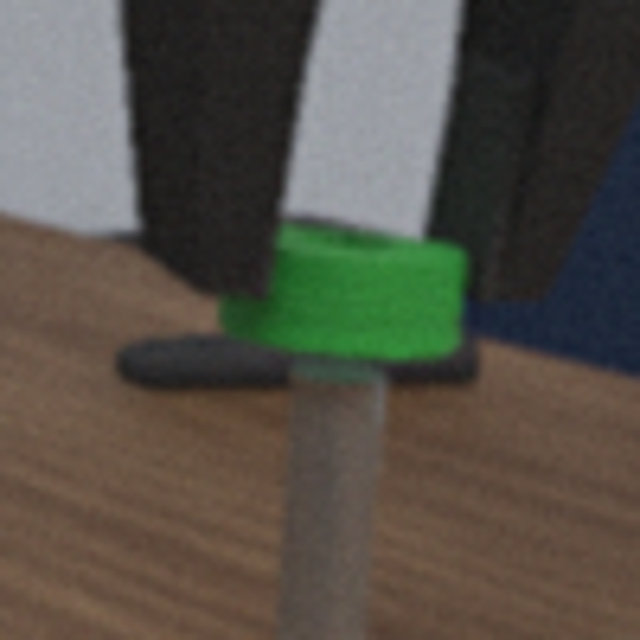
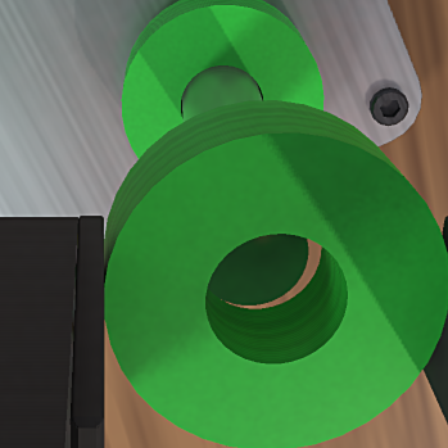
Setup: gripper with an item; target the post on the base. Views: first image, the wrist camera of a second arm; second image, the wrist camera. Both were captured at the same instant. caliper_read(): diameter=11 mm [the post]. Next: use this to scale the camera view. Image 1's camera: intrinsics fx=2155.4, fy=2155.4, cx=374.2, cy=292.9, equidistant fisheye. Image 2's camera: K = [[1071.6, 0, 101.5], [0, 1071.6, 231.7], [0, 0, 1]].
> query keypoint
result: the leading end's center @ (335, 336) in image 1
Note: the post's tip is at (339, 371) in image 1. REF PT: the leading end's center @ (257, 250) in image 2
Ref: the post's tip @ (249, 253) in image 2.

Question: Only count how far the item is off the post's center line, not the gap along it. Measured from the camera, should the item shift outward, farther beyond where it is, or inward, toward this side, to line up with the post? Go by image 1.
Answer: Inward
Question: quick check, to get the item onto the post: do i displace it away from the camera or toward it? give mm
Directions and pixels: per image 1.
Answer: toward the camera, 2 mm
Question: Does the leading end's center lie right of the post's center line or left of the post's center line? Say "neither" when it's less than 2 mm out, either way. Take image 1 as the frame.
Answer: neither
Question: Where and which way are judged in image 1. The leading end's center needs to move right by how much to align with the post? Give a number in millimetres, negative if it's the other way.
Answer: +1
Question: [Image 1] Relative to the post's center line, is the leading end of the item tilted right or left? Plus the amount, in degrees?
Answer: 2° left
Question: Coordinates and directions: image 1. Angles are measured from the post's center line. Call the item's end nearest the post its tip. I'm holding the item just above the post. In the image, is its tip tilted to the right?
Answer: No
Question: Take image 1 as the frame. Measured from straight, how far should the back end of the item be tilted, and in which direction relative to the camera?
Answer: 3°, toward the camera
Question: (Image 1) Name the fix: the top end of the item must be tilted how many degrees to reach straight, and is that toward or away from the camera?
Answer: 3 degrees toward the camera
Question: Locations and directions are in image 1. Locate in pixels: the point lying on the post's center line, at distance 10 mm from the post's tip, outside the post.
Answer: (345, 287)
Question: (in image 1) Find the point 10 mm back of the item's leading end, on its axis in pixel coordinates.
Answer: (344, 251)
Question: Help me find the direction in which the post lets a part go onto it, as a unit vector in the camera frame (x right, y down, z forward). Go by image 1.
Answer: [-0.07, 0.98, 0.19]
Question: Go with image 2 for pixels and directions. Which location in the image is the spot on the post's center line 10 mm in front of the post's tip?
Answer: (258, 299)
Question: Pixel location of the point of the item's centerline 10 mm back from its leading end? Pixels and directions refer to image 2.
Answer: (274, 294)
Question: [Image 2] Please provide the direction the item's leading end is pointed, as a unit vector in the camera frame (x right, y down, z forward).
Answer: [0.00, -0.35, 0.94]
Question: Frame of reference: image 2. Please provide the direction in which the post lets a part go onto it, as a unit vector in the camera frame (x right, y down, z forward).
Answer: [0.05, -0.38, 0.92]
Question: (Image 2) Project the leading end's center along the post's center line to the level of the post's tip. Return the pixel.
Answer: (254, 234)
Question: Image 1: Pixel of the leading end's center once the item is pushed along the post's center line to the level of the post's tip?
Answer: (333, 367)
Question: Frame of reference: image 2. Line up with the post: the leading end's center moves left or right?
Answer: Left
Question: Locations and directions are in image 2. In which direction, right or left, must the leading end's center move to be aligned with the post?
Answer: Left
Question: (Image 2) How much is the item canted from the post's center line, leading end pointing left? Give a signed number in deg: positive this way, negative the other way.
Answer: +3
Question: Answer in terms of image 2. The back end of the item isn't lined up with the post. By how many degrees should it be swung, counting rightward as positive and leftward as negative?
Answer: -3°
